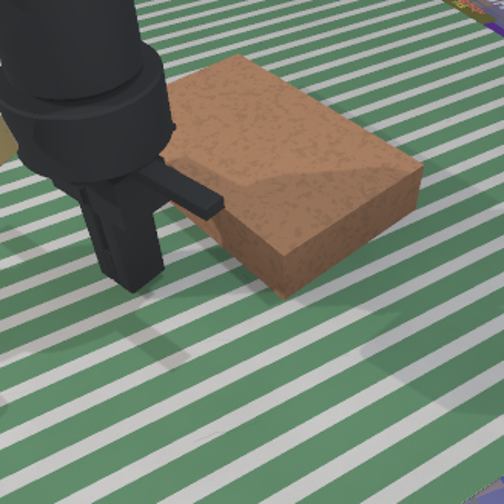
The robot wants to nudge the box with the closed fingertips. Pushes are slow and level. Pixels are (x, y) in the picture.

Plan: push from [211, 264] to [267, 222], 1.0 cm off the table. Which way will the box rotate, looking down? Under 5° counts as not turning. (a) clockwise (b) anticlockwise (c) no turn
b
